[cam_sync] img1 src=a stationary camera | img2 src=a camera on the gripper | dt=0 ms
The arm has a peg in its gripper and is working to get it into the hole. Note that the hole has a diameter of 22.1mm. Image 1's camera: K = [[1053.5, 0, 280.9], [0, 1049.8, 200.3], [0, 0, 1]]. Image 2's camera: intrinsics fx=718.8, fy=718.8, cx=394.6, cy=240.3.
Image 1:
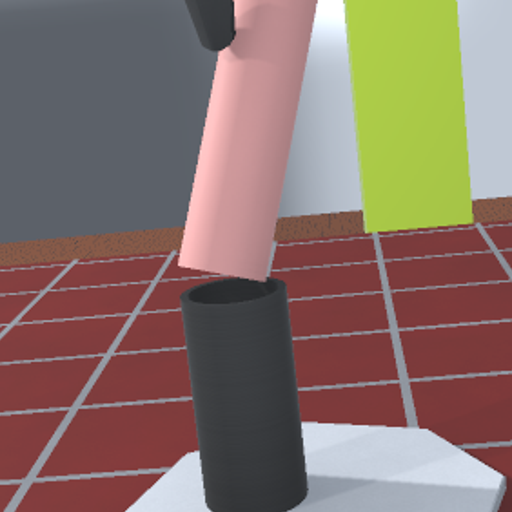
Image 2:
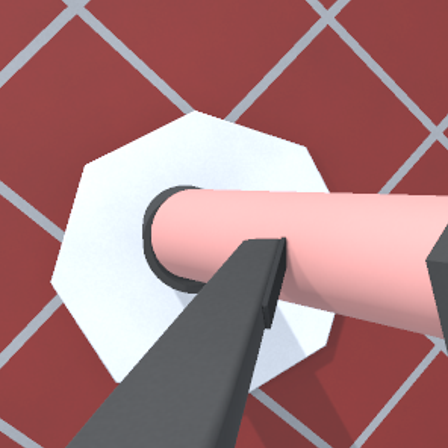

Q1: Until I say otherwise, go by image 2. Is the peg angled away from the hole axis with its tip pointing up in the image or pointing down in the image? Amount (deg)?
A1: 0°
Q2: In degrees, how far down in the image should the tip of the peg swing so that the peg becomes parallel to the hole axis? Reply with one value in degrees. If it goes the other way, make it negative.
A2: 0
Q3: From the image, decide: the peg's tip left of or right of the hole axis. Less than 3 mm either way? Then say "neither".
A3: neither
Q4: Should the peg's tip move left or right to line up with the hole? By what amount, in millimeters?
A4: right, 1.1 mm
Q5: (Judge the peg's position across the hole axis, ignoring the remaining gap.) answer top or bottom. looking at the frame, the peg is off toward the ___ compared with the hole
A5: top
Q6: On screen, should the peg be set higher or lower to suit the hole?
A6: lower
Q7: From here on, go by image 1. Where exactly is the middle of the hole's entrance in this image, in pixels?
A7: [233, 290]
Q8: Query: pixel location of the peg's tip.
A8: [221, 273]
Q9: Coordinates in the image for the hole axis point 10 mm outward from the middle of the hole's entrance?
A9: [228, 250]
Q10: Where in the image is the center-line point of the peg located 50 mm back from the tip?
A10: [259, 72]
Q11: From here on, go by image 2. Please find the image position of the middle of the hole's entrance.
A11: [198, 242]
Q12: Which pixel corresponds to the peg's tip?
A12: [194, 233]
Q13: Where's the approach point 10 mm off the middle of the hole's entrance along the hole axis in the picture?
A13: [201, 246]
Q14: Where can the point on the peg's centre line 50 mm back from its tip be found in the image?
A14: [316, 249]
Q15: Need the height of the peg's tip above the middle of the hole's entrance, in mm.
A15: 4.1 mm
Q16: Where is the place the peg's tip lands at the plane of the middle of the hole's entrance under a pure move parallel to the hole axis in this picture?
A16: [193, 232]
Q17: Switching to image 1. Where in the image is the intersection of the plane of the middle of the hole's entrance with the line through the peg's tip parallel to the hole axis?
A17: [223, 290]
